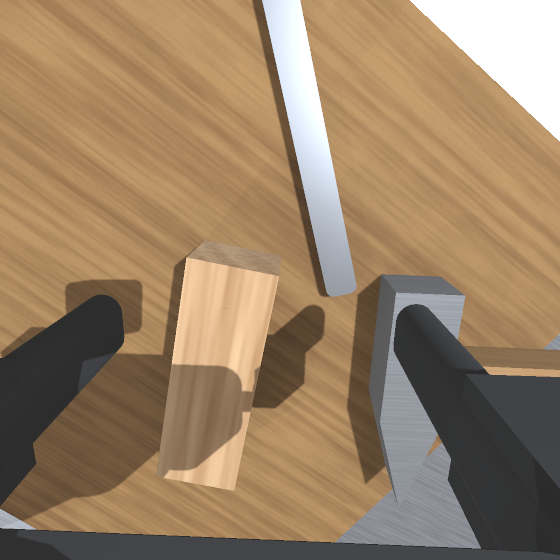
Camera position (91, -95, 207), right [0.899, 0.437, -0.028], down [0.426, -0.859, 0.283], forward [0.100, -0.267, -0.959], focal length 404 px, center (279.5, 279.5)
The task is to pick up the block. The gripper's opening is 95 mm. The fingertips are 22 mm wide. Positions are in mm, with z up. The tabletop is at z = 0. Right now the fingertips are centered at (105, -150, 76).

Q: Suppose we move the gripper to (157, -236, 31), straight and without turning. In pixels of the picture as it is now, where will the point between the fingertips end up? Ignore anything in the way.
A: (284, 467)

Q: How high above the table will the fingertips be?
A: 31 mm

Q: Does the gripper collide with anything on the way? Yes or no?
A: Yes

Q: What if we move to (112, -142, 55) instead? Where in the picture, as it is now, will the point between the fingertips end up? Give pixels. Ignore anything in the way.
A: (284, 296)

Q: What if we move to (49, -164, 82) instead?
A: (86, 299)

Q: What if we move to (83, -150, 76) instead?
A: (200, 300)

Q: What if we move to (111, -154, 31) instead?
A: (274, 301)
